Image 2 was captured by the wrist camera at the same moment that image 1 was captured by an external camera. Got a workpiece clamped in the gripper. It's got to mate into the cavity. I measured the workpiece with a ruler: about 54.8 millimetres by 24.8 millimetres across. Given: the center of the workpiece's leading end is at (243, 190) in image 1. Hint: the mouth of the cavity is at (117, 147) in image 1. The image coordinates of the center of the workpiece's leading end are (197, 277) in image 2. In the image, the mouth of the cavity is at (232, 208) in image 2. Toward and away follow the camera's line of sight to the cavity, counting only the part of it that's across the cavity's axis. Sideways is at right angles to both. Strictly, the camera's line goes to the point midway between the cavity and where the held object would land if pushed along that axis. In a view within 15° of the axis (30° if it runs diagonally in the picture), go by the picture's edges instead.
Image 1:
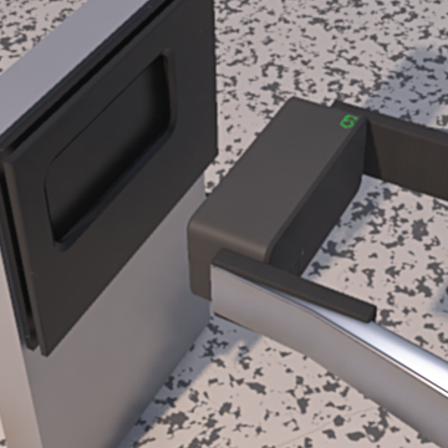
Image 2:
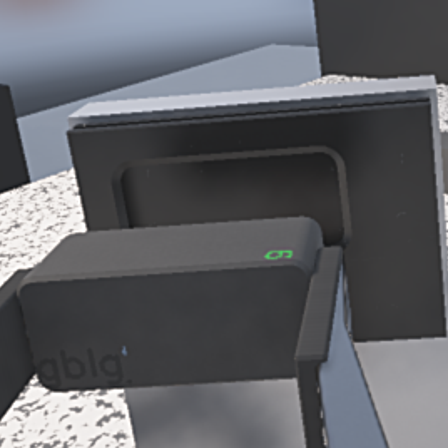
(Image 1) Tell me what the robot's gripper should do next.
It's lined up and straight, so push it straight in.
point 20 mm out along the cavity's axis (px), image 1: (184, 170)
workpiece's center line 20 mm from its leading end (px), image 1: (318, 216)
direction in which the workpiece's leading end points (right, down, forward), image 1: [-0.86, -0.29, 0.42]
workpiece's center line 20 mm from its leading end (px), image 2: (169, 329)
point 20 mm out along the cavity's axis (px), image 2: (214, 242)
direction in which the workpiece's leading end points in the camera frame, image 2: [0.03, -0.27, 0.96]
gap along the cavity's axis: 36.3 mm
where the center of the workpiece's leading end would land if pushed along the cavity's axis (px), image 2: (232, 208)
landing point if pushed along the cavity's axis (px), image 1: (117, 146)
